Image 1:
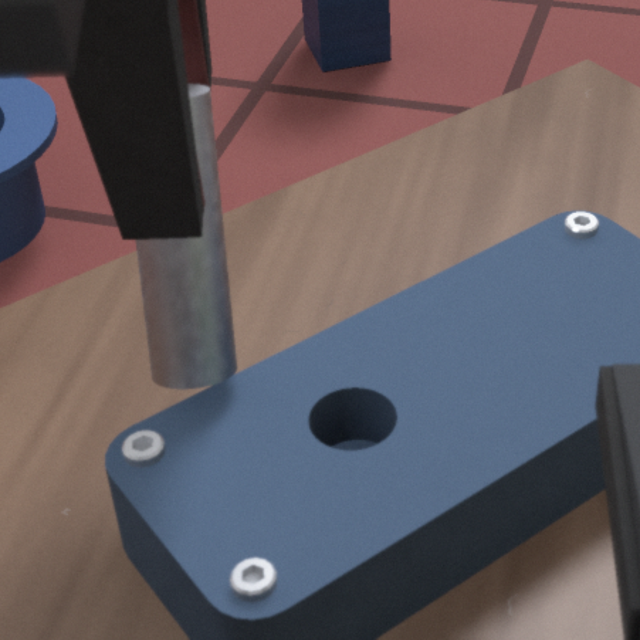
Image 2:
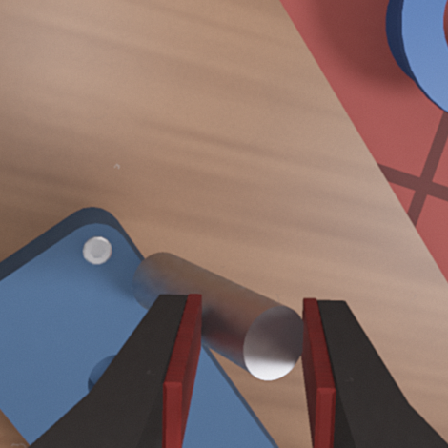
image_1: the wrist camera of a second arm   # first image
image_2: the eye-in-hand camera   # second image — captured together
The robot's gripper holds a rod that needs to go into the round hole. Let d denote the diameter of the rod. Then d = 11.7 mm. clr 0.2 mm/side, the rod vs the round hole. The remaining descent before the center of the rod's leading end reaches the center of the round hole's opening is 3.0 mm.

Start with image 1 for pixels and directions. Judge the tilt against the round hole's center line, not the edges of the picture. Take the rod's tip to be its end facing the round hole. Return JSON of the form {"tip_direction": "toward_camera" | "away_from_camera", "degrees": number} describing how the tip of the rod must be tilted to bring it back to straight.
{"tip_direction": "away_from_camera", "degrees": 19}
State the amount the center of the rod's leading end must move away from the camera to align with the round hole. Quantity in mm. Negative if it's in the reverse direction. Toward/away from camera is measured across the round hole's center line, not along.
-9.8
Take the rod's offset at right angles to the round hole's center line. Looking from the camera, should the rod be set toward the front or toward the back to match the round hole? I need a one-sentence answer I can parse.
It should be set toward the front.
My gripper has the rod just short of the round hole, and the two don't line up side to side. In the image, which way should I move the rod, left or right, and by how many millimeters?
Right, 20.6 mm
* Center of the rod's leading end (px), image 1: (194, 371)
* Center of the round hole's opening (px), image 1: (352, 418)
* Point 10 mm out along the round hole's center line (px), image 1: (349, 363)
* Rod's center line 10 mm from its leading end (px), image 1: (187, 303)
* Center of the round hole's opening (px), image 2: (118, 382)
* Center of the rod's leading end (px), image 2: (159, 281)
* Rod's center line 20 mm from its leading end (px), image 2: (212, 309)
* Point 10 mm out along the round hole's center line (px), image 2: (122, 404)
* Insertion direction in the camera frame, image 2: [-0.23, -0.15, 0.96]
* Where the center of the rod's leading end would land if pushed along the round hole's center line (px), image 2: (157, 276)
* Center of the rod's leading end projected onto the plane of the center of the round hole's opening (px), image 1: (197, 388)
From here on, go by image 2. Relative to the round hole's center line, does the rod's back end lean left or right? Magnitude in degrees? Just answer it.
19° right
